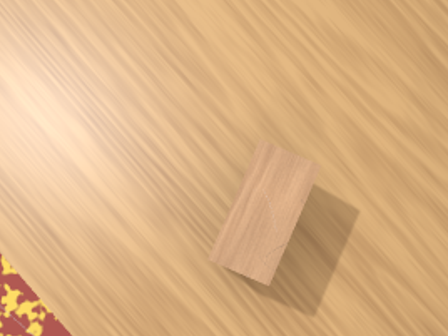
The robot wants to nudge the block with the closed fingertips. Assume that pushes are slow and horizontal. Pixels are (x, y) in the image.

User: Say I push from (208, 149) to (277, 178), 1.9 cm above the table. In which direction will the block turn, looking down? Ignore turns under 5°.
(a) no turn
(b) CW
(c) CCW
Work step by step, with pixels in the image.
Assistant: In the image, it goes mostly right.
The center of mass is at (263, 217).
The push's line passes above the center of mass.
Pushing right, above the center of mass, turns it clockwise.
Answer: b
